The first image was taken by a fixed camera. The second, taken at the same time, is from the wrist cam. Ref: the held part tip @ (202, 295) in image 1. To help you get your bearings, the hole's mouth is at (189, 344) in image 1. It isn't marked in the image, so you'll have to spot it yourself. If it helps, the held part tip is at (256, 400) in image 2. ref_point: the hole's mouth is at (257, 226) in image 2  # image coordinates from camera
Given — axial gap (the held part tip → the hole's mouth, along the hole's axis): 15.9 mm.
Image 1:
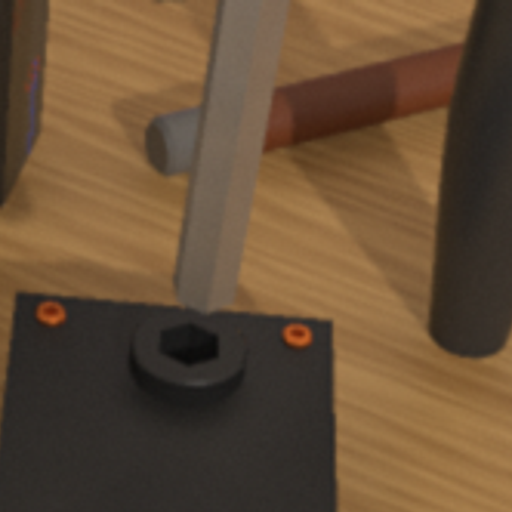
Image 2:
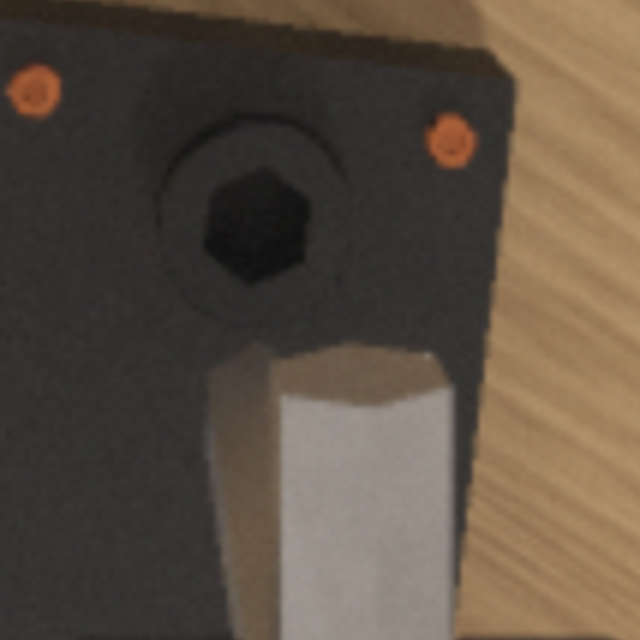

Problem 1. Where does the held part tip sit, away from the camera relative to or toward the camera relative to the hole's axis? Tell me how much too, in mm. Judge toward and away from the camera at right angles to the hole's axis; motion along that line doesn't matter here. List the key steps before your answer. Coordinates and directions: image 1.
Image 1: tip at (202, 295), hole at (189, 344)
Image 2: tip at (256, 400), hole at (257, 226)
Let g be the gap along the axis, d the offset away from image 1's camera, and s the offset to the right in image 1
s ≈ 0.9 mm
In image 1 it looks 6.8 mm out along the axis: 0.77 g + 0.63 d = 6.8
In image 2 it looks 12.1 mm out along the axis: 0.25 g - 0.89 d + 0.37 s = 12.1
Solving: g = 16.0 mm, d = -8.7 mm
Final answer: Toward, 8.7 mm
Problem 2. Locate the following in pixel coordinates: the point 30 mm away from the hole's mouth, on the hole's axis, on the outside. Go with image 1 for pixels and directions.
(212, 169)
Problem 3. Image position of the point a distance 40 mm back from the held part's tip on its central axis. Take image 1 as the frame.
(246, 39)
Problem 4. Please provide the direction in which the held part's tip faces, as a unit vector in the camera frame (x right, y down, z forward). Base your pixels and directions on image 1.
[-0.10, 0.65, 0.75]
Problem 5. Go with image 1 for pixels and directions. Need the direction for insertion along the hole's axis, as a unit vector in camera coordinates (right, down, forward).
[-0.07, 0.65, 0.75]
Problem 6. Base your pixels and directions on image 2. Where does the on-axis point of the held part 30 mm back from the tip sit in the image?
(292, 569)
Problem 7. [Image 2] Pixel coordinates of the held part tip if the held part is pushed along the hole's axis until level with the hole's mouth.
(247, 335)
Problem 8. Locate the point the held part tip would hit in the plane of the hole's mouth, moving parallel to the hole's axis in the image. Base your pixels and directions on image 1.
(190, 384)
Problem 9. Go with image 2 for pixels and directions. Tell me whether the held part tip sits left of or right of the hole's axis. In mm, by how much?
Left, 2.3 mm
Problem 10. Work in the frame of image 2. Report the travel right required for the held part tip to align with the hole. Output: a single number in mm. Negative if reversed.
2.3
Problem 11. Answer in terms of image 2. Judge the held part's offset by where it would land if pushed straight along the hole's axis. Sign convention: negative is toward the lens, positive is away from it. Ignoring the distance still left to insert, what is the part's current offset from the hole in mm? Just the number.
8.5
